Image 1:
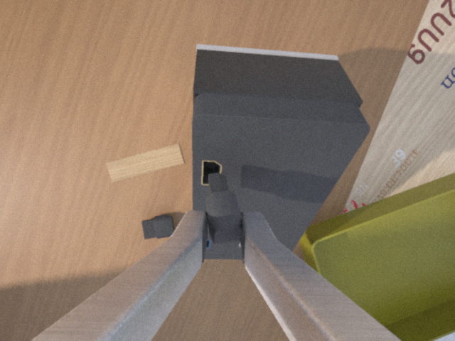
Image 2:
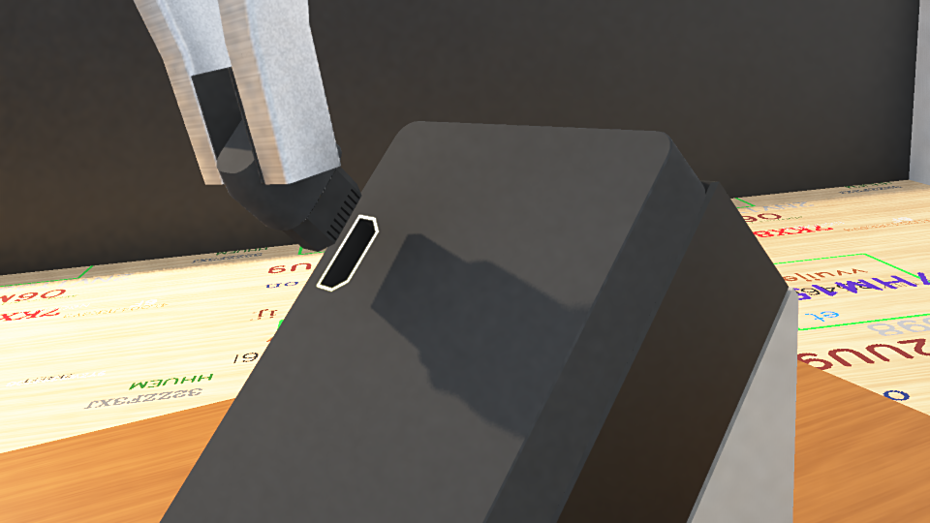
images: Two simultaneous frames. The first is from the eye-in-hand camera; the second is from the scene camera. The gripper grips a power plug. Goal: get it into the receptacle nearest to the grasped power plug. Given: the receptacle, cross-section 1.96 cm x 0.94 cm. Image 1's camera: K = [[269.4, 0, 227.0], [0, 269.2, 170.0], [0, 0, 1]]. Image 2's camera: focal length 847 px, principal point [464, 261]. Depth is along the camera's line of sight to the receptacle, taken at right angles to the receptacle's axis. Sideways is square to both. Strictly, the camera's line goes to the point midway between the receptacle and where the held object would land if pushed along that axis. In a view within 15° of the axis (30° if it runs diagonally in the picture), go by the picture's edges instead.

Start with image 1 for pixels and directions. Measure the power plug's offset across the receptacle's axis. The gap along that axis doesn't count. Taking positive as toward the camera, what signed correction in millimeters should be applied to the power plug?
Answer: -3.6 mm

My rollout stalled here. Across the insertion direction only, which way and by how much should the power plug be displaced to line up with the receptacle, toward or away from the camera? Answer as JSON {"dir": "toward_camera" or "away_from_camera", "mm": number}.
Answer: {"dir": "away_from_camera", "mm": 3.6}

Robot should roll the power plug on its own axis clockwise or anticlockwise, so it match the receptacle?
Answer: clockwise

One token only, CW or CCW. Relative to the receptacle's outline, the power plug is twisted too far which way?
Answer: CCW

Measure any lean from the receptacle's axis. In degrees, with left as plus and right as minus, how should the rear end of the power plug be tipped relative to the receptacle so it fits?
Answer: +8°

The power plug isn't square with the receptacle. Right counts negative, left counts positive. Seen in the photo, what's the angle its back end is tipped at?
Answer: -8°

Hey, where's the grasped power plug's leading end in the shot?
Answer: [217, 184]

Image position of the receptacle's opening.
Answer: [211, 173]

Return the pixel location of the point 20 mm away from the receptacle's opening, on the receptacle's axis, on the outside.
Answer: [211, 203]

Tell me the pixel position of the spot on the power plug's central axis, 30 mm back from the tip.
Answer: [227, 236]

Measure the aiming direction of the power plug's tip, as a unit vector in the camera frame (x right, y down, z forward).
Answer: [-0.17, -0.74, 0.65]

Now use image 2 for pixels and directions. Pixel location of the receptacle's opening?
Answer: [350, 253]

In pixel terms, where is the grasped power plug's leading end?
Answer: [336, 217]

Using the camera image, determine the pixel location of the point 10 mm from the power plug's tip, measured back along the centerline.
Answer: [310, 193]

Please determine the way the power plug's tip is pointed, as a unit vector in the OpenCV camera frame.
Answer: [0.46, 0.51, 0.73]

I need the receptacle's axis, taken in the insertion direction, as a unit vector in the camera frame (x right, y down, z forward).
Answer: [0.57, 0.52, 0.63]

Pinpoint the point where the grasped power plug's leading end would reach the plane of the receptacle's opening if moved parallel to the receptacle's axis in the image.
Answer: [365, 241]

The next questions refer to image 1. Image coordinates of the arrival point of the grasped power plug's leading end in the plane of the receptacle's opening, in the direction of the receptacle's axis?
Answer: [217, 169]

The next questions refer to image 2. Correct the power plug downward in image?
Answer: Yes

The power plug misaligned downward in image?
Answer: No
